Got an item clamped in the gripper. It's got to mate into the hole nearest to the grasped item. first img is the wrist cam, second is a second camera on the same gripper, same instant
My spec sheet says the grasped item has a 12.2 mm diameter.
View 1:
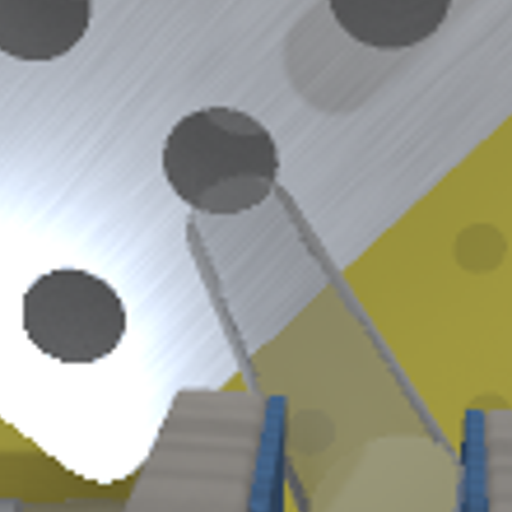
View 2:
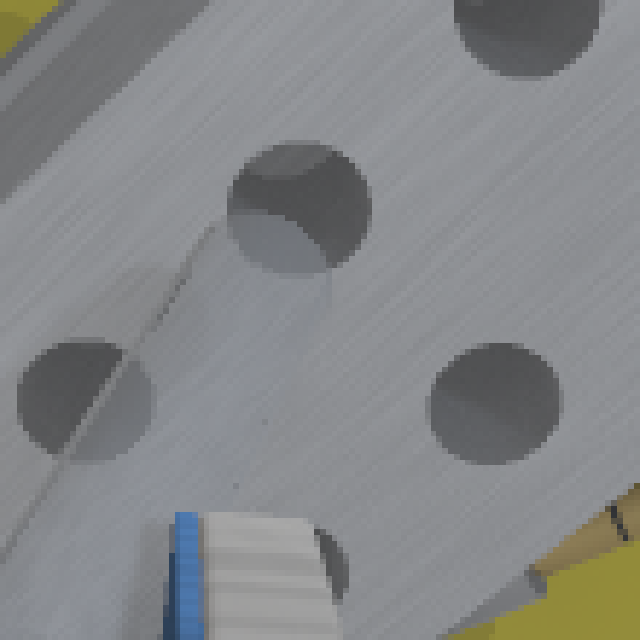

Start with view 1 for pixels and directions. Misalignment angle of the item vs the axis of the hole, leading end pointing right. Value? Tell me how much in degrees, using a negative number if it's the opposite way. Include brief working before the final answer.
Leading end at [242, 226]
50 mm back along its center line: [357, 446]
If it were straight, that would be at [170, 491]
The difference has a component of 165.1 px right
At about 13.0 px/mm, that's 165.1 / 13.0 = 12.7 mm
Its rear end leans asin(12.7 / 50) = 15° that way, so its leading end points left
Answer: -15

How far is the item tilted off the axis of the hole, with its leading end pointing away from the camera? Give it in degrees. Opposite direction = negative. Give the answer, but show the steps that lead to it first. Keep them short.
Leading end at [242, 226]
50 mm back along its center line: [357, 446]
If it were straight, that would be at [170, 491]
The difference has a component of 80.6 px closer to the camera
At about 10.88 px/mm, that's 80.6 / 10.88 = 7.4 mm
Its rear end leans asin(7.4 / 50) = 9° that way, so its leading end points farther from the camera
Answer: 9

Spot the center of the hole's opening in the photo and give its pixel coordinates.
[220, 161]

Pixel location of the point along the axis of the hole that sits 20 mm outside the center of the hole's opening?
[196, 232]

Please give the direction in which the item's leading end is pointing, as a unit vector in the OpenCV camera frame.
[-0.23, -0.51, 0.83]

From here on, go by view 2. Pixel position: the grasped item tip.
[263, 272]

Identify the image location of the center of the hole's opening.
[299, 210]

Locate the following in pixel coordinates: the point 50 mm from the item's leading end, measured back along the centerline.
[74, 615]

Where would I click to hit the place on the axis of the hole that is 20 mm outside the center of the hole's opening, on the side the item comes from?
[318, 298]

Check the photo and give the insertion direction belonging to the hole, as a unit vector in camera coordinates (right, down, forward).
[0.06, -0.57, 0.82]

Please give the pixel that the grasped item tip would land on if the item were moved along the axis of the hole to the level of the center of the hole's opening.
[251, 201]

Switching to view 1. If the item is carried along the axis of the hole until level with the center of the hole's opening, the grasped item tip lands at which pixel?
[258, 167]
